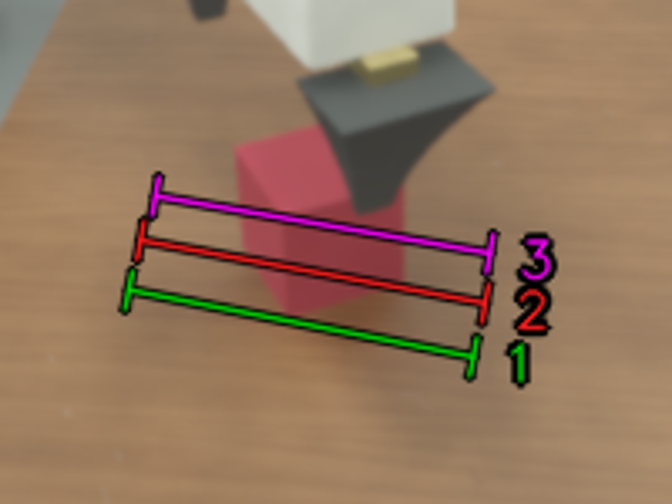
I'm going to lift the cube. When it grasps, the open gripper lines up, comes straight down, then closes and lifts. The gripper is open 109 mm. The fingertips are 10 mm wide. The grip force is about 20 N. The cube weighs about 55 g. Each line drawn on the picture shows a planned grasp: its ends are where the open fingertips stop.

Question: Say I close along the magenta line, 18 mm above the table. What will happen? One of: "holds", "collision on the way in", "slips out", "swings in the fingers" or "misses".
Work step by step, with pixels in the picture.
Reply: Open fingertips: (155, 196) and (489, 253)
Way in: clear.
The fingers overlap it by 22 mm from their tips.
Width at the pads: 54 mm
Once gripped, the pads press on it head-on.
Weight: about 55 g
Center of mass: (319, 215), 2 mm horizontally from the middle of where it's gripped
The pads can hold that.
Answer: holds
